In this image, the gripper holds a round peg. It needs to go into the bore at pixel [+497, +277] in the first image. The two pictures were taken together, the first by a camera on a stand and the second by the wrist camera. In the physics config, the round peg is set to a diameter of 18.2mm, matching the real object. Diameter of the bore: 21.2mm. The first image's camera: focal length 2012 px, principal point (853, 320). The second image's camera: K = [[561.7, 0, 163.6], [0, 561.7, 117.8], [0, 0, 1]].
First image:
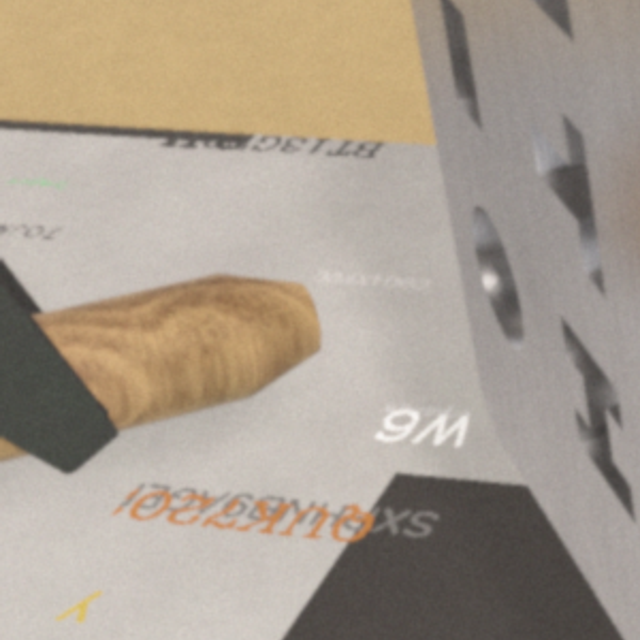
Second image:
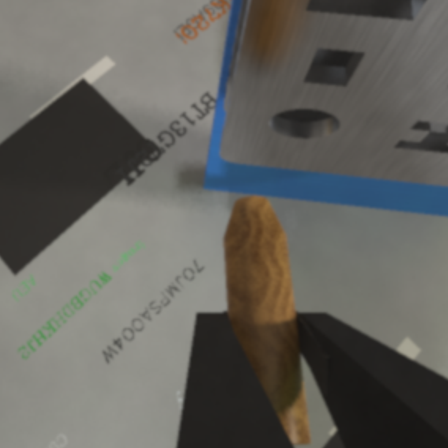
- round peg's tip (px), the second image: (251, 203)
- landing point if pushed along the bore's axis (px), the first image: (473, 271)
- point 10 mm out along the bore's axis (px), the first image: (429, 296)
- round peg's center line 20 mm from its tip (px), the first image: (169, 351)
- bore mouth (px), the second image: (304, 124)
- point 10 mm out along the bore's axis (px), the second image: (303, 154)
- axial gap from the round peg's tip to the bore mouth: 25.0 mm
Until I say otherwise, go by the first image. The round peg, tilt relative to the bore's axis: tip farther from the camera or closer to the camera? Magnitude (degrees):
9° farther
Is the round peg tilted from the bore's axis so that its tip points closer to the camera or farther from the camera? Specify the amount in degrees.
9° farther
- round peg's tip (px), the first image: (307, 317)
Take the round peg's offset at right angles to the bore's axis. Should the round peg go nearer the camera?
Yes
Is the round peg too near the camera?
No
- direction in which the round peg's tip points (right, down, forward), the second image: [0.00, -0.85, 0.53]
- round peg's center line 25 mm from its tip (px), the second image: (258, 286)
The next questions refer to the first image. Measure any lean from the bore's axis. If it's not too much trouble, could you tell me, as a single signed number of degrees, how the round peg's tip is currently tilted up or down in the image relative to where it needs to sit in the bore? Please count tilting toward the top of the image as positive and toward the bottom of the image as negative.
-2°
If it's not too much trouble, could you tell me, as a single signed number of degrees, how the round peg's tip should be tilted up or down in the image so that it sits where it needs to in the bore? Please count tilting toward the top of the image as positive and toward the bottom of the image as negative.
+2°
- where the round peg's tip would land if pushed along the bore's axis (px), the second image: (255, 127)
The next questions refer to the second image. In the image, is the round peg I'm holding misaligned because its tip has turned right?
No
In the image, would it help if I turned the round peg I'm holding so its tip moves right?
Yes
